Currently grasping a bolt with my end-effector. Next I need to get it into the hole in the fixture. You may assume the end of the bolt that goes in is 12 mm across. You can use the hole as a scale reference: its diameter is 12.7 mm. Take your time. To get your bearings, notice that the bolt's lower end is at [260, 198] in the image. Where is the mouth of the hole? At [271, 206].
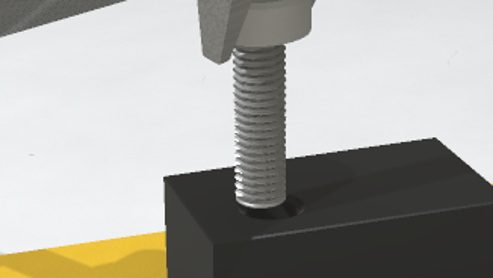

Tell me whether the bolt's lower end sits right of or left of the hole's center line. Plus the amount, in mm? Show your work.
Tip at [260, 198], hole at [271, 206]
Gap along the axis ≈ 3.5 mm
Pushed straight in, it lands at [260, 212]
Its miss has a component of 10.6 px left
Scale that way ≈ 4.32 px/mm
Offset = 10.6 / 4.32 = 2.5 mm
Answer: 2.5 mm left
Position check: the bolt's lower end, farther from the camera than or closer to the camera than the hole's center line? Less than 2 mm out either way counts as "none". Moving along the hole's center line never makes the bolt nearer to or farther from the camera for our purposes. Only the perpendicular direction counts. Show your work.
Tip at [260, 198], hole at [271, 206]
Gap along the axis ≈ 3.5 mm
Pushed straight in, it lands at [260, 212]
Its miss has a component of 6.0 px closer to the camera
Scale that way ≈ 1.78 px/mm
Offset = 6.0 / 1.78 = 3.4 mm
Answer: closer
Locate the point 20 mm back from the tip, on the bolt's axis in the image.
[259, 119]
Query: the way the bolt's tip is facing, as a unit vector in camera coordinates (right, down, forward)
[0.10, 0.91, 0.41]
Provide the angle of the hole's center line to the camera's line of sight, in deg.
65
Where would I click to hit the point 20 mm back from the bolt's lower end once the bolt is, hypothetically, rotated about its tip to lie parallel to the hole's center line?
[259, 119]
